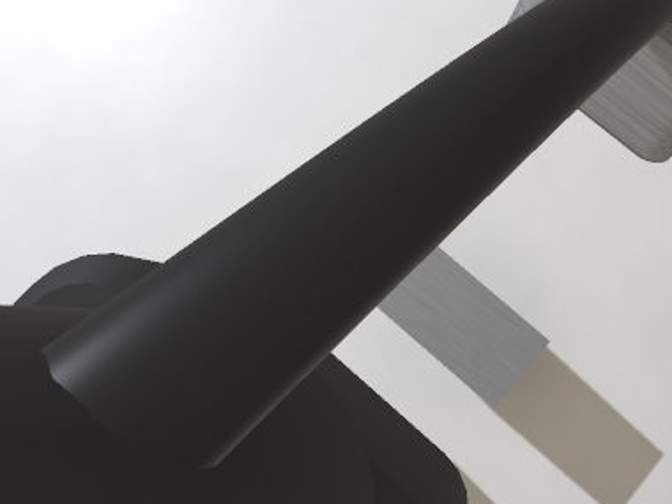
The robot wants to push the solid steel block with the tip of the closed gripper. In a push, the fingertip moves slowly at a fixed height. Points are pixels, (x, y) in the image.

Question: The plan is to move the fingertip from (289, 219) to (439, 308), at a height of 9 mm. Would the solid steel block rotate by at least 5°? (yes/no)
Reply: no
